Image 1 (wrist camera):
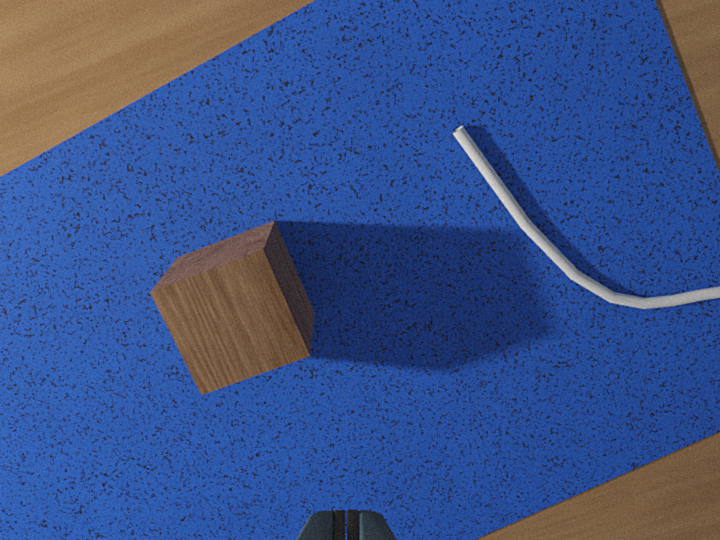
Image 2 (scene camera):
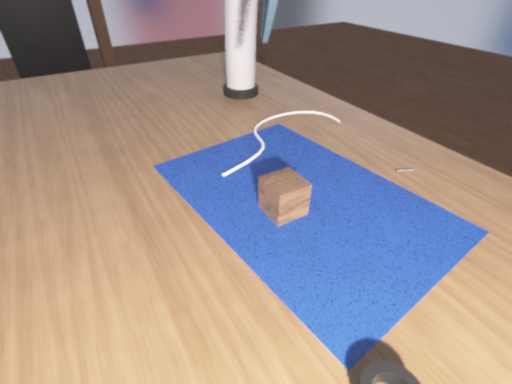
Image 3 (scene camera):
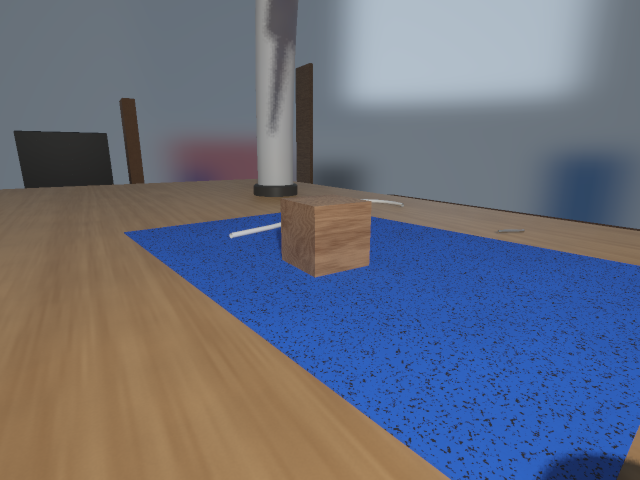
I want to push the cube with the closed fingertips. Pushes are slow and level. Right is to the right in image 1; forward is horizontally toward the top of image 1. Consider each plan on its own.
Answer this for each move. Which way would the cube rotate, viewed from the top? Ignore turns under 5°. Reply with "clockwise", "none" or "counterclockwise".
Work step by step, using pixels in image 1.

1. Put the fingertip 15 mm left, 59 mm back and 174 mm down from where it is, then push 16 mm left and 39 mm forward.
Center of mass: (239, 303)
Path: (313, 387) to (274, 307)
Looking along the push, its line passes 15 mm right of the center of mass.
Pushing on the right turns it counterclockwise.
Answer: counterclockwise

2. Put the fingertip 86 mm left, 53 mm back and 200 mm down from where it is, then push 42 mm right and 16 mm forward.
Center of mass: (239, 303)
Path: (167, 352) to (252, 321)
Looking along the push, its line passes 15 mm right of the center of mass.
Pushing on the right turns it counterclockwise.
Answer: counterclockwise
